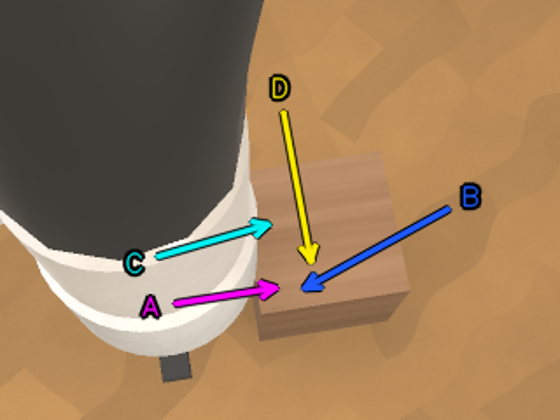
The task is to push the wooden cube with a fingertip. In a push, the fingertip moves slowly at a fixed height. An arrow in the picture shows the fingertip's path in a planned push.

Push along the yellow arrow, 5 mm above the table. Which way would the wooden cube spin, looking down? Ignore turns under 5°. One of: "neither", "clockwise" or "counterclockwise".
neither
